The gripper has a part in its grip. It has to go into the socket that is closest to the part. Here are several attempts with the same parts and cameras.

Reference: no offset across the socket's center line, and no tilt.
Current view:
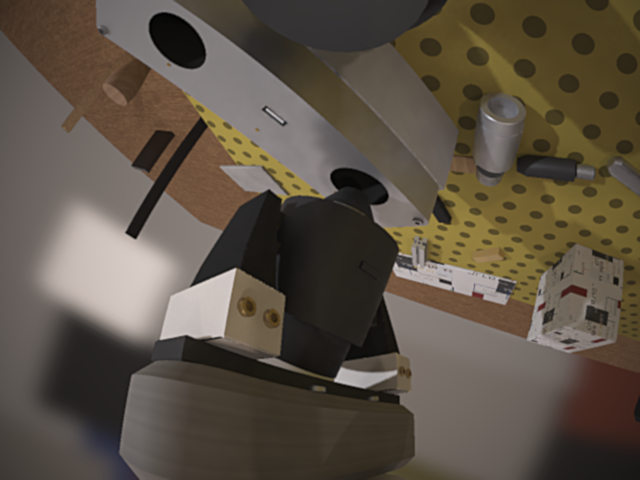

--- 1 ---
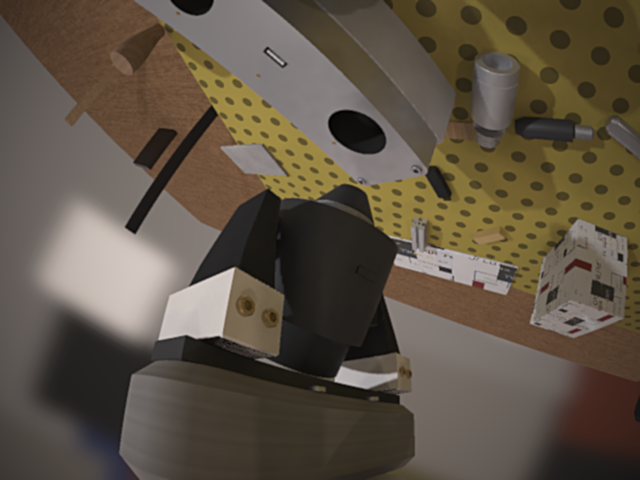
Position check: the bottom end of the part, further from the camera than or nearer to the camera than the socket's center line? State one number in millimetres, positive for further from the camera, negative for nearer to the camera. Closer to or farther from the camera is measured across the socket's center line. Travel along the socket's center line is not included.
8
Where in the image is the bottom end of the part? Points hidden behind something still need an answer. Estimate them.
(353, 191)
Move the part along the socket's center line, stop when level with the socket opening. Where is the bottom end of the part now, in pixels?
(372, 151)
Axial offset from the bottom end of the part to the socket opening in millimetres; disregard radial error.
26 mm

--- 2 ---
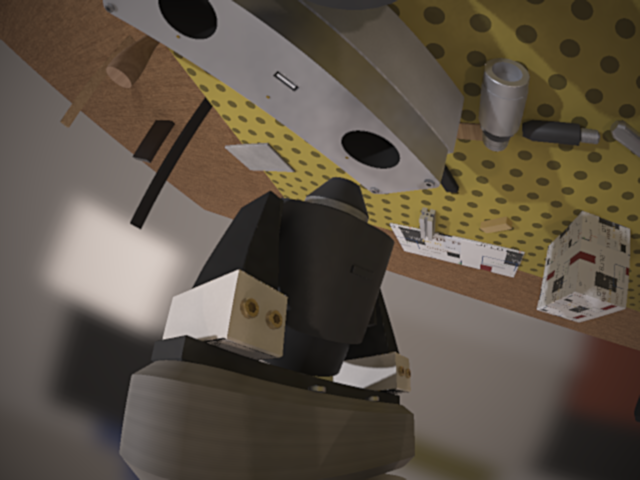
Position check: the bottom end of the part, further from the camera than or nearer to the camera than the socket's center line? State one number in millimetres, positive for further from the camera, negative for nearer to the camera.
-3
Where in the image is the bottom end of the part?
(345, 183)
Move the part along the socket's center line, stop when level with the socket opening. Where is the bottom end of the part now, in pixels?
(362, 144)
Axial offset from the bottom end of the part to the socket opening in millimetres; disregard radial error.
24 mm

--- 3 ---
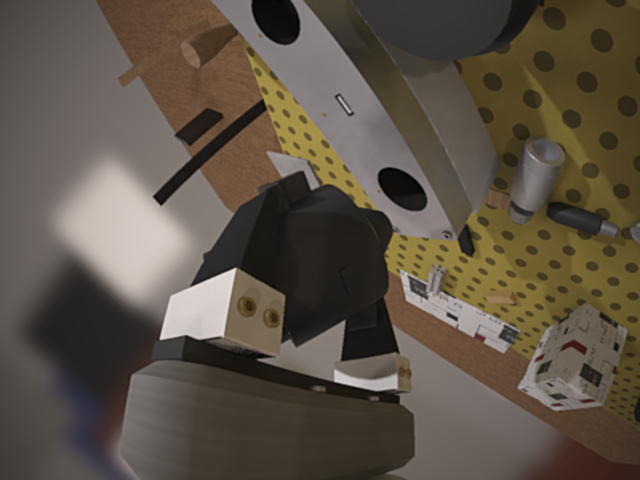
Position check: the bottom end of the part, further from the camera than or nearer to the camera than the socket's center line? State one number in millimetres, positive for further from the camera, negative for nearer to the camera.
-4
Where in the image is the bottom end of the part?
(384, 224)
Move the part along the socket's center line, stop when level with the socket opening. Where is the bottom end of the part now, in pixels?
(409, 191)
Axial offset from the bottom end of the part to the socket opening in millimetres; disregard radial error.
24 mm

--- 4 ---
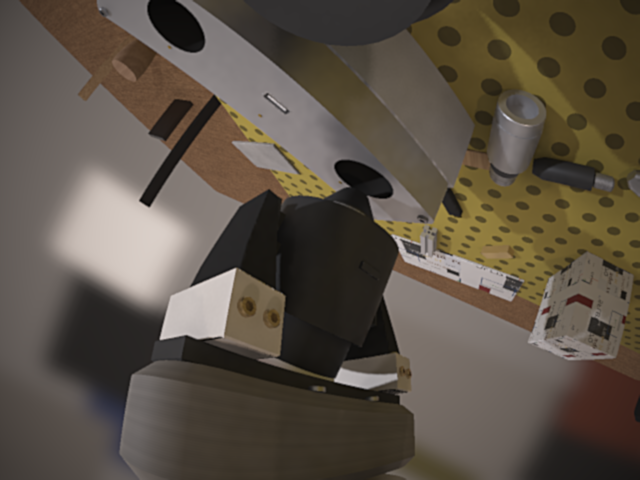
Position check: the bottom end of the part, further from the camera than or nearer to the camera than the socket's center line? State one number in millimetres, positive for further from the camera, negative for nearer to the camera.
6
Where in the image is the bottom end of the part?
(355, 195)
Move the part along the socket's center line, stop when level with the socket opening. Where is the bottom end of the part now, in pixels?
(360, 185)
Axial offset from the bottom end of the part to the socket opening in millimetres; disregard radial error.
6 mm

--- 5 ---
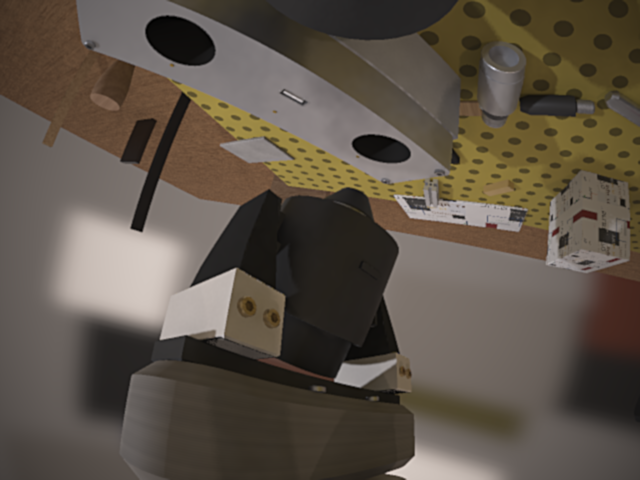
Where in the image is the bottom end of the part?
(355, 195)
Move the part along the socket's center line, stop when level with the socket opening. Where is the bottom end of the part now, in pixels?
(366, 146)
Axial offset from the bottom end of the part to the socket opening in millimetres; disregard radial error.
28 mm

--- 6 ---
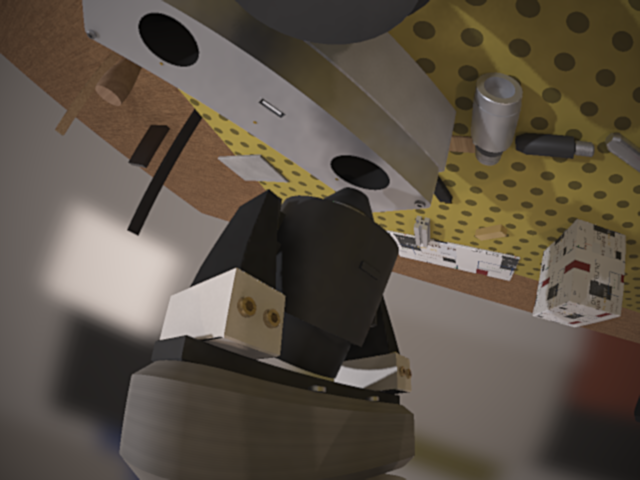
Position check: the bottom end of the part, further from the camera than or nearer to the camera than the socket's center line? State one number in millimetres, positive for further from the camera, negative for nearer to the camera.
2
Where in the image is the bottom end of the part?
(355, 195)
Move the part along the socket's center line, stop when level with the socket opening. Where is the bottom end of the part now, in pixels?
(362, 176)
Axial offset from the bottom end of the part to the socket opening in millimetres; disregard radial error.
11 mm

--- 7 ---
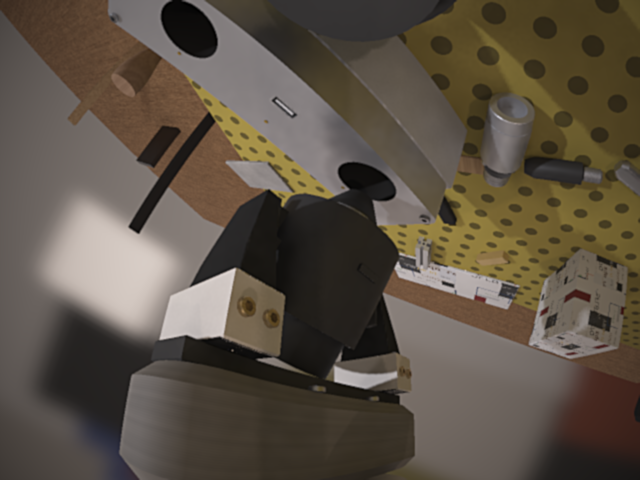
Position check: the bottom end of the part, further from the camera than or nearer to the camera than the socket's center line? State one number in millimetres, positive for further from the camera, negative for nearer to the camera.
3
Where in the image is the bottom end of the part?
(360, 198)
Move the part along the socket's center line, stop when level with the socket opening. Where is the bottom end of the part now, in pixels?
(366, 185)
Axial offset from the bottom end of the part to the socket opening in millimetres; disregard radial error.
8 mm
